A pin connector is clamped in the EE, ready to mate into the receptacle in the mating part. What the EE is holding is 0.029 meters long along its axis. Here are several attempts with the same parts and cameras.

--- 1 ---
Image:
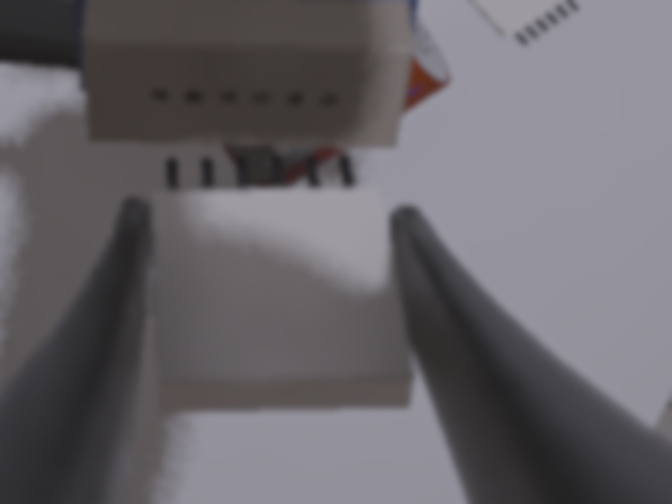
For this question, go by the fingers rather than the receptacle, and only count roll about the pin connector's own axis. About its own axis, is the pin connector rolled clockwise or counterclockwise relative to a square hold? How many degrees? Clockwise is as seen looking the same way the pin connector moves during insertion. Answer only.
0.1° clockwise
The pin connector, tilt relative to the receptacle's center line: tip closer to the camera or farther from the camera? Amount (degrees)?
6.1° farther
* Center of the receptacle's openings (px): (244, 98)
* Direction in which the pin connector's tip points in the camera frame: [-0.03, -0.63, 0.77]

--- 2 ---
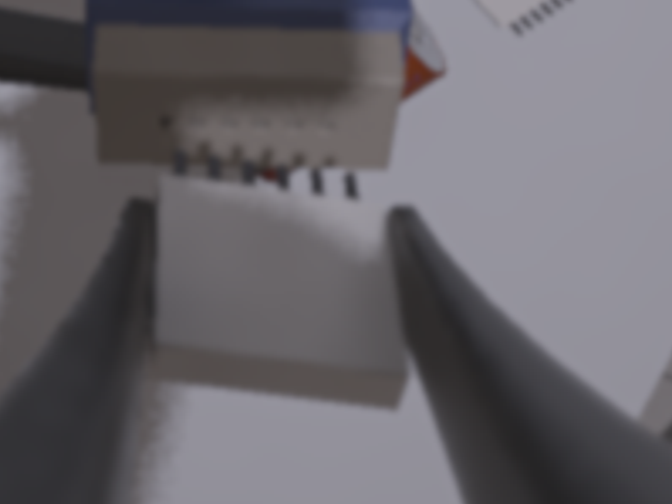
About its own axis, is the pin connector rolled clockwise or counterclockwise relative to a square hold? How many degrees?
8.4° clockwise
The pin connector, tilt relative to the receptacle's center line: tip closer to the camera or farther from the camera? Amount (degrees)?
13.1° farther
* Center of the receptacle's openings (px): (245, 125)
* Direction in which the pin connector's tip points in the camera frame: [0.02, -0.56, 0.83]
